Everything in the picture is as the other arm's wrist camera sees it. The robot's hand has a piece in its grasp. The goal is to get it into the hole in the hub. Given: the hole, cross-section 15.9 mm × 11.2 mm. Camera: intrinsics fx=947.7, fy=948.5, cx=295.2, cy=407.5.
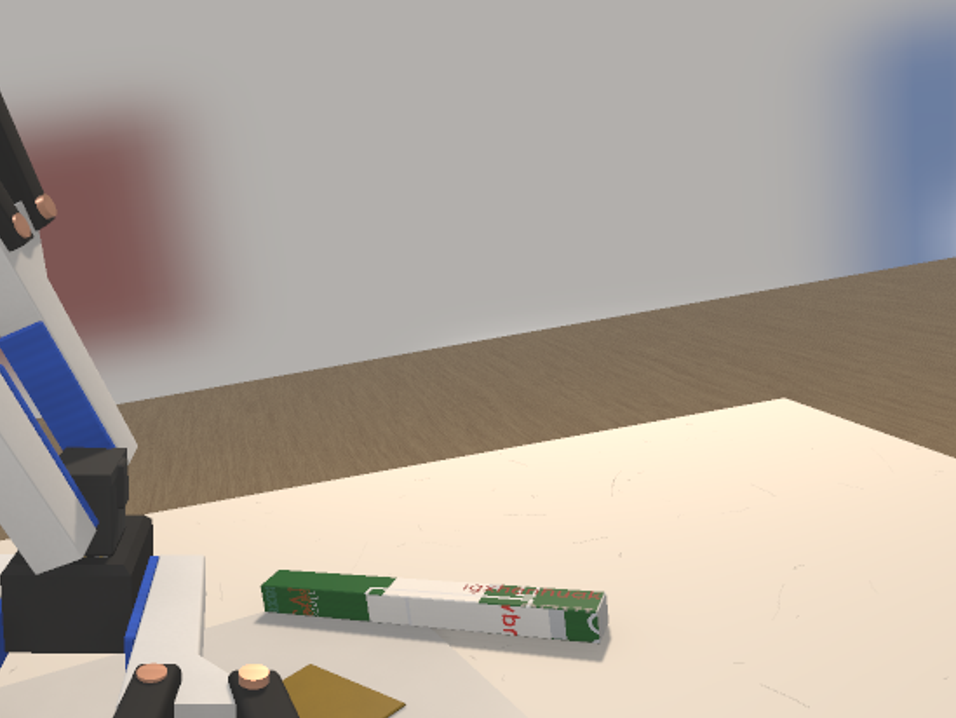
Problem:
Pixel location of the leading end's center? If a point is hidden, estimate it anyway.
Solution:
[90, 540]
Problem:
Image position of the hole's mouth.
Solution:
[89, 541]
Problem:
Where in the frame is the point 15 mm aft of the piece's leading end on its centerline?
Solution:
[87, 461]
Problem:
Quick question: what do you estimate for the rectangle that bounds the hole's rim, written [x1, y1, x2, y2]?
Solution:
[48, 525, 126, 557]
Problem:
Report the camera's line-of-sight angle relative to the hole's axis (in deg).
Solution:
68.9°
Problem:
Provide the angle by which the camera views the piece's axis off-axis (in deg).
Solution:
69.0°
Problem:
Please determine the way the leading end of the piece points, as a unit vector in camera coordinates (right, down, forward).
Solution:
[-0.02, 0.97, 0.23]
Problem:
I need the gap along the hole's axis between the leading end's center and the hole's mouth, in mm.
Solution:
0 mm
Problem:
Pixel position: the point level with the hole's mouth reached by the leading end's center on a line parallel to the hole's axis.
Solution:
[90, 541]
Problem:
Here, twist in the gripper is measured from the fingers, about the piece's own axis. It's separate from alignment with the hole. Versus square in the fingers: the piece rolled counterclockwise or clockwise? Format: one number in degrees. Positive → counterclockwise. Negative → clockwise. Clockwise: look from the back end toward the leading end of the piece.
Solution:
+5.4
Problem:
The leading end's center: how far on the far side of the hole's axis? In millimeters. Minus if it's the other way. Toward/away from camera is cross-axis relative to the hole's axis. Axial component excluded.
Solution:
0
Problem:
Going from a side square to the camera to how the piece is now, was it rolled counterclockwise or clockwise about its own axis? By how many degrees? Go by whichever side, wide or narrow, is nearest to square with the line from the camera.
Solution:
clockwise, 11.8°
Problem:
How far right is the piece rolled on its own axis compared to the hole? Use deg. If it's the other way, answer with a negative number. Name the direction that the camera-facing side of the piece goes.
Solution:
0.0
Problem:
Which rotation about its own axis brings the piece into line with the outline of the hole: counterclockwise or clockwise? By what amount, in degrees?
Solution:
0.0°
